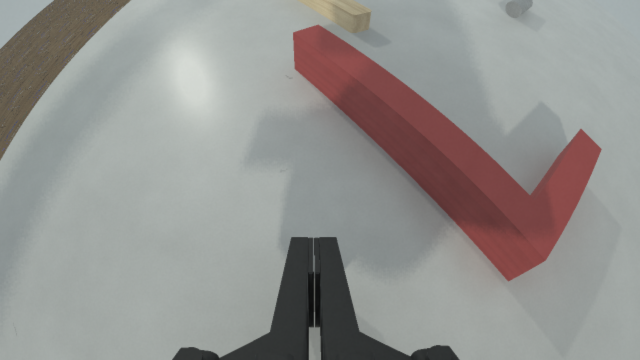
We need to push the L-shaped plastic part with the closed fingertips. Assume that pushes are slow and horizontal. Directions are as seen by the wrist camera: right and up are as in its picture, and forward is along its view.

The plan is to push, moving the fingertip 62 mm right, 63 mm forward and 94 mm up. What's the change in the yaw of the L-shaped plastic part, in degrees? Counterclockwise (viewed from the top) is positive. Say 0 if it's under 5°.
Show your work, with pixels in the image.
The push goes from [314, 264] to [423, 64].
In the image, it goes mostly up.
The center of mass is at [462, 146].
The push's line passes left of the center of mass.
Pushing up, left of the center of mass, turns it clockwise.
Answer: -21

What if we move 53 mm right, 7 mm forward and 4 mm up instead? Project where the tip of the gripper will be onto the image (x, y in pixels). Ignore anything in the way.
[457, 241]
